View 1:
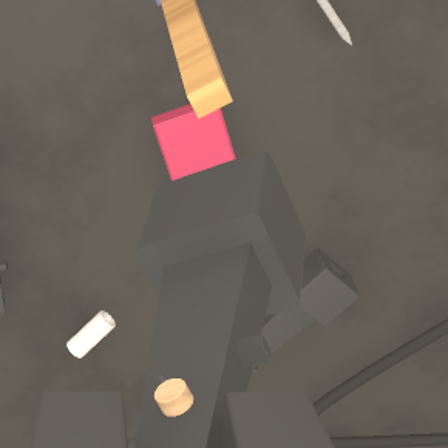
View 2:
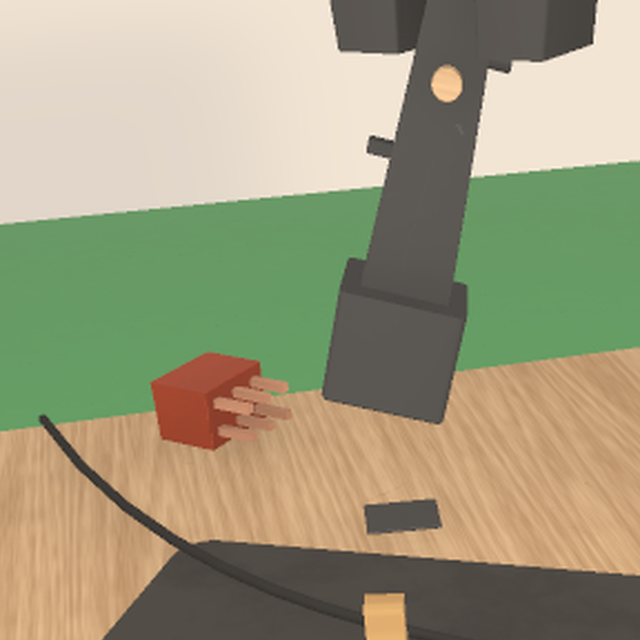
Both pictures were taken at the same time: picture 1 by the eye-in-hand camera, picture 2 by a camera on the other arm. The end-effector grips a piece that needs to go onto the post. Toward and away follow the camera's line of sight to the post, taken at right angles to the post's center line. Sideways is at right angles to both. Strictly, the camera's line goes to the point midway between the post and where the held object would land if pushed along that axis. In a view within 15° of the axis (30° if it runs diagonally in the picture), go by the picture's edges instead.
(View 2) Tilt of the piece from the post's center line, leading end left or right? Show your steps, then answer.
Leading end at (385, 392)
30 mm back along its center line: (435, 139)
If it were straight, that would be at (363, 132)
The difference has a component of 71.5 px right
At about 9.13 px/mm, that's 71.5 / 9.13 = 7.8 mm
Its tail end leans asin(7.8 / 30) = 15° that way, so its leading end points left
So: Left
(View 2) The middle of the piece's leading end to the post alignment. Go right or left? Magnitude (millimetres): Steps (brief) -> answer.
Leading end at (385, 392), post at (383, 601)
Gap along the axis ≈ 28.2 mm
Pushed straight on, it lands at (401, 588)
Its miss has a component of 19.0 px right
Scale that way ≈ 7.47 px/mm
Offset = 19.0 / 7.47 = 2.5 mm
So: Left, 2.5 mm
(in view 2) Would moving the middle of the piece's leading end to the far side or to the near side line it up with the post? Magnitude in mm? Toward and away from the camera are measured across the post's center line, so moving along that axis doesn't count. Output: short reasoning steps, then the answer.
View 2: leading end at (385, 392), post at (383, 601)
View 1: leading end at (230, 212), post at (209, 98)
Let g be the gap along the axis, d the offset away from view 2's camera, and s the offset to the right in view 2
s ≈ 2.5 mm
In view 2 it looks 25.5 mm out along the axis: 0.85 g + 0.52 d = 25.5
In view 1 it looks 13.5 mm out along the axis: 0.37 g + 0.91 d + 0.2 s = 13.5
Solving: g = 28.3 mm, d = 2.8 mm
So: Near side, 2.8 mm
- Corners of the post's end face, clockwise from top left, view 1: (186, 95), (221, 77), (232, 101), (198, 119)
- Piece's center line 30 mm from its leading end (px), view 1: (197, 377)
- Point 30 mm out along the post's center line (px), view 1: (239, 189)
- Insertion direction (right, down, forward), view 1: [0.02, -0.56, 0.83]
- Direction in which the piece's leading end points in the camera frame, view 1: [0.24, -0.65, 0.72]
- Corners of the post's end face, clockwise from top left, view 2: (364, 594), (404, 593), (403, 608), (363, 610)
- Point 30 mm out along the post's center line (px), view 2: (363, 388)
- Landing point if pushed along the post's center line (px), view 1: (204, 124)
